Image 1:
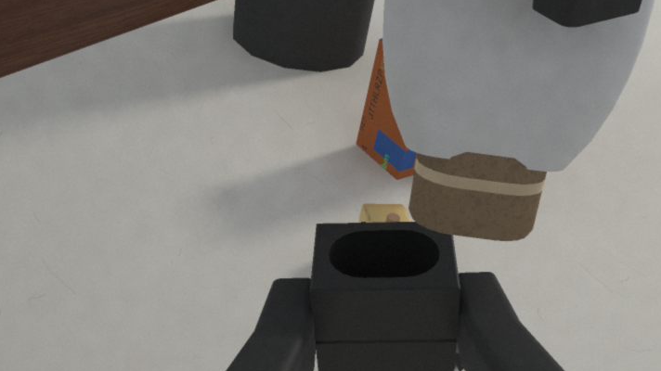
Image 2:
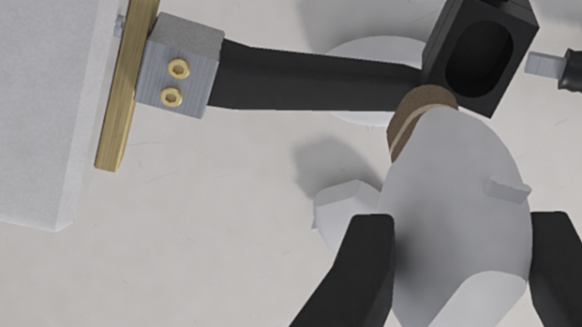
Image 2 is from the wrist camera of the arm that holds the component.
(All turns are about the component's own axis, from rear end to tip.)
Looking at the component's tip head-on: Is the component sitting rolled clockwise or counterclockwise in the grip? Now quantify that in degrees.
Counterclockwise, 29 deg

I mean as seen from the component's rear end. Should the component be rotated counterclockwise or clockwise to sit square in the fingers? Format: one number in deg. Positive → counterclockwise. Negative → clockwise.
29

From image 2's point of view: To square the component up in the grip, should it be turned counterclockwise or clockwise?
Counterclockwise

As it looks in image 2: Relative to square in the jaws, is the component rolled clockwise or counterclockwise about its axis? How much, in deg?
Clockwise, 29 deg
